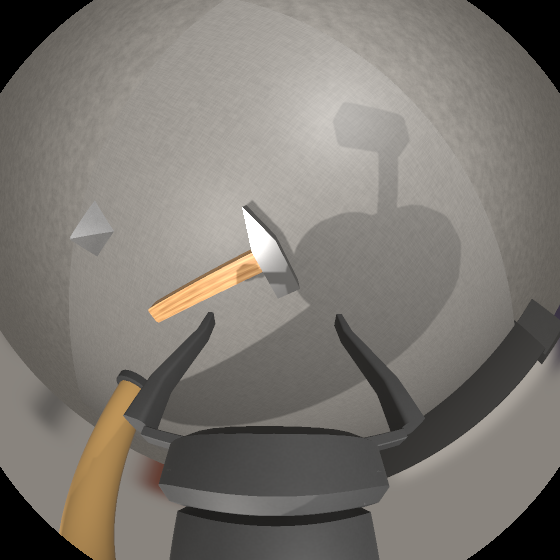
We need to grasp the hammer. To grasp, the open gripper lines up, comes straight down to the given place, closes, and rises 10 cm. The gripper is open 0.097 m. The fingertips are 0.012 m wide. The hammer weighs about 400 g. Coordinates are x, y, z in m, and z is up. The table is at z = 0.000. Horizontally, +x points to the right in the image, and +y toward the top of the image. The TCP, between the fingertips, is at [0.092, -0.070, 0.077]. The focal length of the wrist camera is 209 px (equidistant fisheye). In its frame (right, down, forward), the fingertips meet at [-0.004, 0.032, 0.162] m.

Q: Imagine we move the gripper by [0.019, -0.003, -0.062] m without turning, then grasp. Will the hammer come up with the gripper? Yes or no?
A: No

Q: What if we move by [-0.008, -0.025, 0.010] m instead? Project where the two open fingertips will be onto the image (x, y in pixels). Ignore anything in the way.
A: [207, 349] and [324, 352]

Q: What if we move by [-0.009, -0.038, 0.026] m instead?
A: [205, 373] and [324, 376]

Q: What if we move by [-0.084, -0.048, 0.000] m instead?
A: [148, 352] and [237, 362]
